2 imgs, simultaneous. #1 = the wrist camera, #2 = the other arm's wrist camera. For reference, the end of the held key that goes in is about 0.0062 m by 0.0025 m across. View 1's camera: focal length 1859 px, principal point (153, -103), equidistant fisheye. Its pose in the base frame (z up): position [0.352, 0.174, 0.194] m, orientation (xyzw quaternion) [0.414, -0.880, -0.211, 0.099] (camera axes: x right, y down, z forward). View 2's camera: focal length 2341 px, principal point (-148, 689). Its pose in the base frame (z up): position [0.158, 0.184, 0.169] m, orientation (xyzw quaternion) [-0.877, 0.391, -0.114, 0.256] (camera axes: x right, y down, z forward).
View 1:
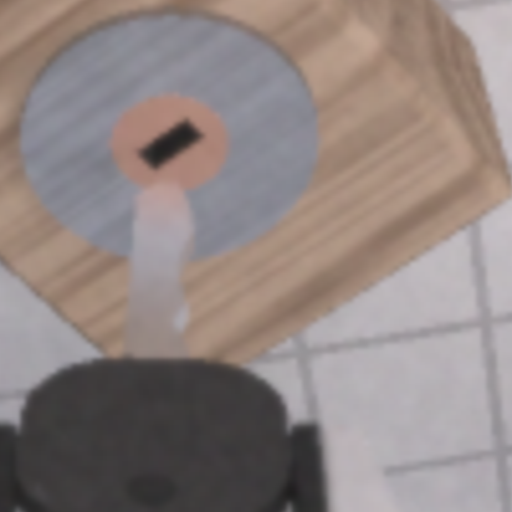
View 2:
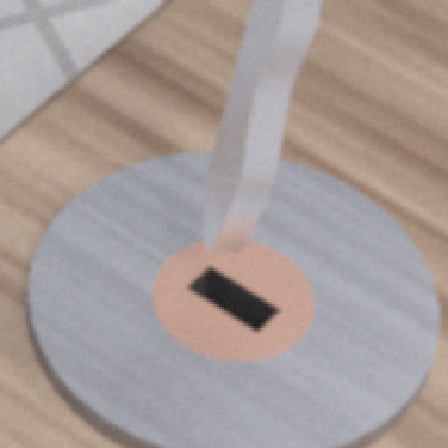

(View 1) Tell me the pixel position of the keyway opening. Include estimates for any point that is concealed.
(169, 144)
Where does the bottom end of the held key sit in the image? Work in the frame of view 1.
(168, 191)
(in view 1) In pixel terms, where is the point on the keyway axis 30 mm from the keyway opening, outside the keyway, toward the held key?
(172, 332)
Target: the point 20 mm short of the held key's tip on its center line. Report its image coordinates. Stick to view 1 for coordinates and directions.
(162, 303)
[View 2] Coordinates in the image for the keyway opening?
(233, 299)
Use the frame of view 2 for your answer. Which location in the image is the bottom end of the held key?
(222, 243)
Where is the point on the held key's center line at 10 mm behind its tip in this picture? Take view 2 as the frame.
(252, 138)
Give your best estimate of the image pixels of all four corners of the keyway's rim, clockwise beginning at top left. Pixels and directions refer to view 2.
(185, 288), (209, 265), (281, 310), (257, 333)
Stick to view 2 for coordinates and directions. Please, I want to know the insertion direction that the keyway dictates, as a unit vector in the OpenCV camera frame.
[0.00, 0.54, 0.84]
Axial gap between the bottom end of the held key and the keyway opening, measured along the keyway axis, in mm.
6.1 mm
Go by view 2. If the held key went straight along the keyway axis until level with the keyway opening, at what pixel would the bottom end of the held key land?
(211, 299)
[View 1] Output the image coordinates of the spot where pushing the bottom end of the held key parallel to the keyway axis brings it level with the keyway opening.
(167, 157)
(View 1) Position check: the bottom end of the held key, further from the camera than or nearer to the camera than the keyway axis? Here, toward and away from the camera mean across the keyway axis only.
Further
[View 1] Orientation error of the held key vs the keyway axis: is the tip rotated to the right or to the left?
Right
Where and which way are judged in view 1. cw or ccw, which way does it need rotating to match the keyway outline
ccw
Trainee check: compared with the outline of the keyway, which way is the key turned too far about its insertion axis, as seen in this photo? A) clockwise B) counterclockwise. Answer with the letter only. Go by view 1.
A
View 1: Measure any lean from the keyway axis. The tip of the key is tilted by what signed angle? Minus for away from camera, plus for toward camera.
-5°
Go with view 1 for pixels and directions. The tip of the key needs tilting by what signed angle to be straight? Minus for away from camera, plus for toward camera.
+5°
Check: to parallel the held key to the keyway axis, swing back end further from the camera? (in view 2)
No
